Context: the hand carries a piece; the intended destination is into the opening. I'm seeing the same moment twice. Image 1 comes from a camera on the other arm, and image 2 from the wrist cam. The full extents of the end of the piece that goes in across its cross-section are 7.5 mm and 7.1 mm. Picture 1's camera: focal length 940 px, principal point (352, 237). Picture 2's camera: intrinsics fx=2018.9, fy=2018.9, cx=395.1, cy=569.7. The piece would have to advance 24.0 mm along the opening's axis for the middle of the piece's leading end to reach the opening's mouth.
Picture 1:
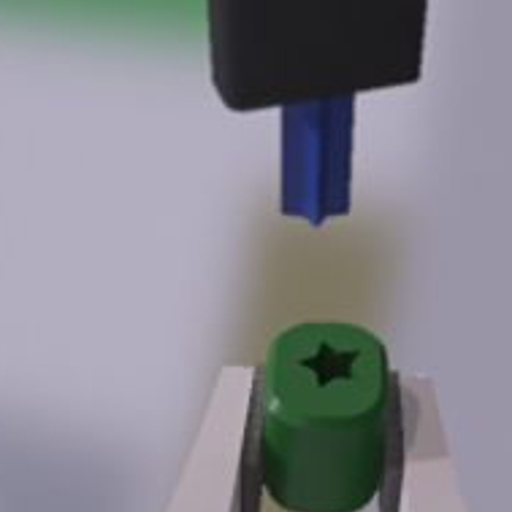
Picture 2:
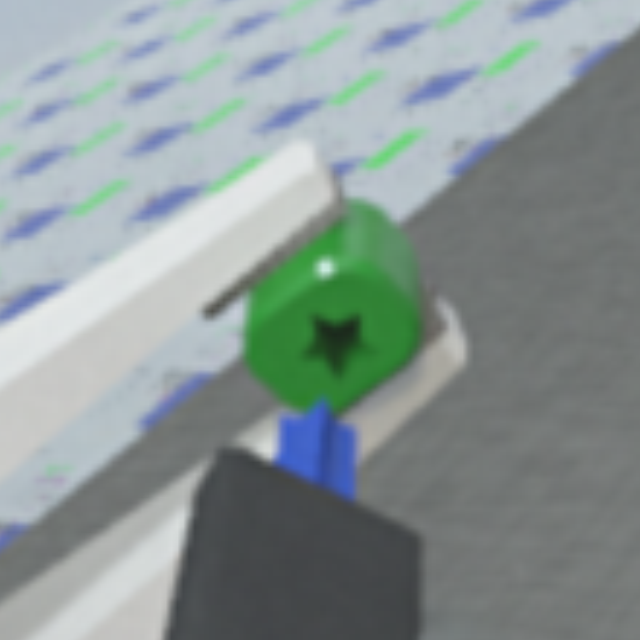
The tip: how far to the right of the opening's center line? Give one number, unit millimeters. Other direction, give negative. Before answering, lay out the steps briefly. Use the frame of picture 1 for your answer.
Tip at (315, 208), opening at (331, 364)
Gap along the axis ≈ 24.0 mm
Pushed straight in, it lands at (309, 362)
Its miss has a component of 22.5 px to the left
Scale that way ≈ 7.98 px/mm
Offset = 22.5 / 7.98 = 2.8 mm
=> -2.8
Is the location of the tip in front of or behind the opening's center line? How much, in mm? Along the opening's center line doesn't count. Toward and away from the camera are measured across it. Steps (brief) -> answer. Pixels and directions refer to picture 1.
Picture 1: tip at (315, 208), opening at (331, 364)
Picture 2: tip at (317, 432), opening at (338, 344)
Let g be the gap along the axis, d the offset away from picture 1's camera, and s the offset to the right in picture 1
s ≈ -2.8 mm
In picture 1 it looks 16.9 mm out along the axis: 0.7 g + 0.71 d + 0.01 s = 16.9
In picture 2 it looks 8.3 mm out along the axis: 0.43 g - 0.59 d + 0.69 s = 8.3
Solving: g = 24.0 mm, d = 0.2 mm
=> 0.2 mm behind
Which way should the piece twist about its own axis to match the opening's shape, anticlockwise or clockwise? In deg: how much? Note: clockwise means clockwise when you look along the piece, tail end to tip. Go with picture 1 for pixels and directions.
23° clockwise
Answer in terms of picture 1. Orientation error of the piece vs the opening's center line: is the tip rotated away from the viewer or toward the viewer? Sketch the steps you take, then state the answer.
Tip at (315, 208)
20 mm back along its center line: (318, 45)
If it were straight, that would be at (321, 41)
The difference has a component of 3.3 px toward the viewer
At about 4.61 px/mm, that's 3.3 / 4.61 = 0.7 mm
Its tail end leans asin(0.7 / 20) = 2° that way, so its tip points away from the viewer
=> away
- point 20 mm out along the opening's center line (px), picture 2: (336, 433)
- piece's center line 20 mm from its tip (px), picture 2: (305, 543)
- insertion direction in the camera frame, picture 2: [-0.02, -0.53, 0.85]
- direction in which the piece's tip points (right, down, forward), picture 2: [0.02, -0.54, 0.84]
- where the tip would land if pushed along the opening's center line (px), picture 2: (321, 324)
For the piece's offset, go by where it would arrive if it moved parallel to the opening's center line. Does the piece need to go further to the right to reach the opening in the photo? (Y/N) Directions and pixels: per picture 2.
Y
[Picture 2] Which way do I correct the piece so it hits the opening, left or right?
right
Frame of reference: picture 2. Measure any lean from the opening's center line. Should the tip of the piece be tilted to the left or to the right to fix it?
The tip should be tilted to the left.
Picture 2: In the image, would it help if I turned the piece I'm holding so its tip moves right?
No
